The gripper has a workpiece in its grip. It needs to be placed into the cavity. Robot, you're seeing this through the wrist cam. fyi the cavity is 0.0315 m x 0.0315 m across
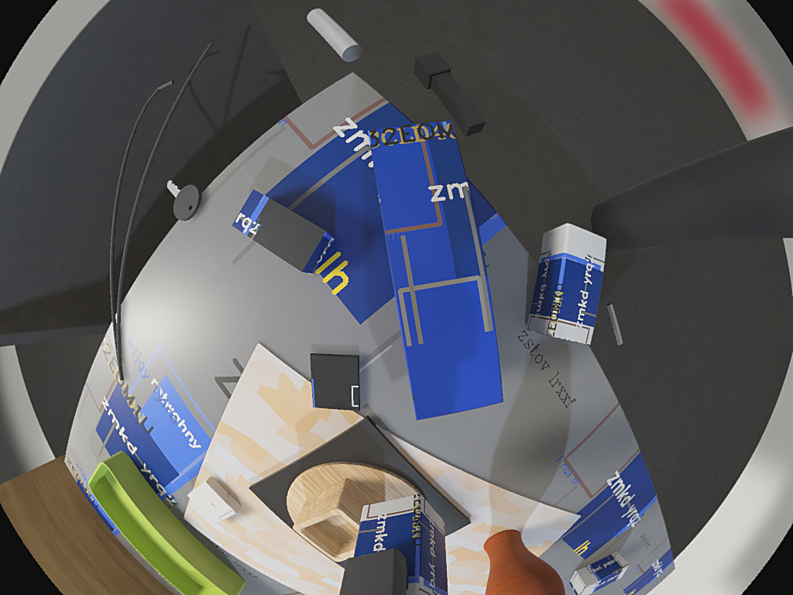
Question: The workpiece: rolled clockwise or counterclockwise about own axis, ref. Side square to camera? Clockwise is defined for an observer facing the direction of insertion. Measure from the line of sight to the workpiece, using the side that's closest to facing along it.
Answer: counterclockwise
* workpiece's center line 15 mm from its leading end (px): (403, 539)
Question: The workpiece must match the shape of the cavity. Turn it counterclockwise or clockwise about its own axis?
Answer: counterclockwise
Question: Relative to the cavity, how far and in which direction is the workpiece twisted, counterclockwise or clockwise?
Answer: It's twisted 11° clockwise.
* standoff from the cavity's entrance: 13 mm
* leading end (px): (404, 515)
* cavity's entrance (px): (337, 538)
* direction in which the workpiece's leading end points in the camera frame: [0.05, -0.21, 0.98]
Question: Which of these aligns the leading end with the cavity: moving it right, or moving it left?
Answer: left
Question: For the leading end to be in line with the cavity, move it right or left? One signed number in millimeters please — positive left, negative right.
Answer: 34
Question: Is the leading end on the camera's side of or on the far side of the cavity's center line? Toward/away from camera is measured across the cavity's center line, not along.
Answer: camera's side
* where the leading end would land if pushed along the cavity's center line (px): (404, 499)
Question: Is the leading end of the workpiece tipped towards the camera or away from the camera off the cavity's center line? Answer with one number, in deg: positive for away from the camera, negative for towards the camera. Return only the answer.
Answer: -13
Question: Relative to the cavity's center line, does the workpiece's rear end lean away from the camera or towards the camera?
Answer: away
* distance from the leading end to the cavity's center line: 56 mm
